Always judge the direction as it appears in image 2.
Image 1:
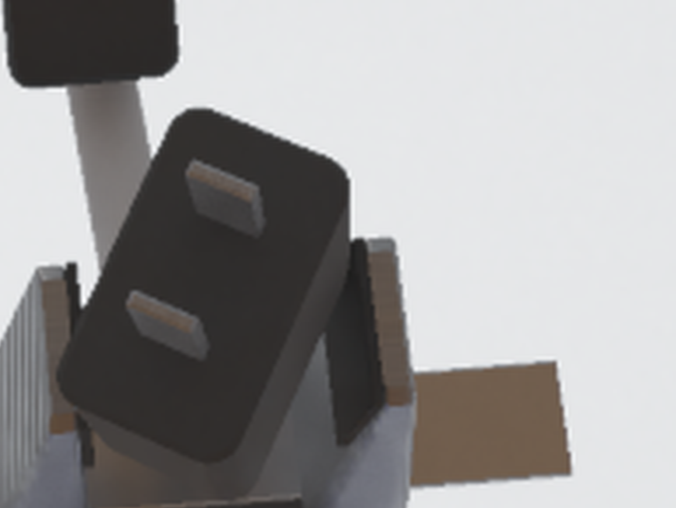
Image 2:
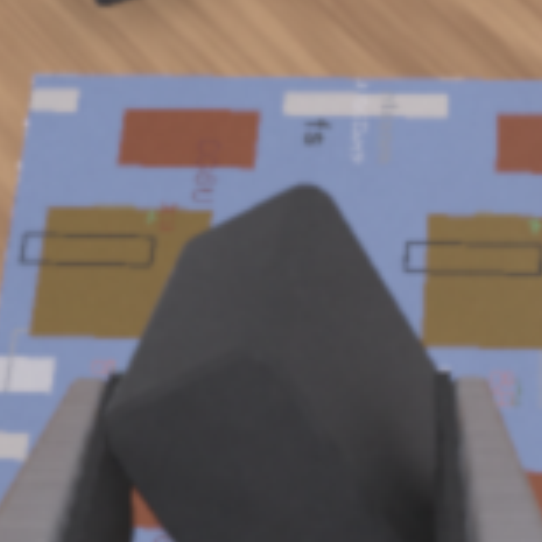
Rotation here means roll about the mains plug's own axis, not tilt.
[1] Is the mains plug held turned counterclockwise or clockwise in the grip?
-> Counterclockwise
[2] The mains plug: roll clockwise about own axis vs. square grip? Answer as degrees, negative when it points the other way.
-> -30
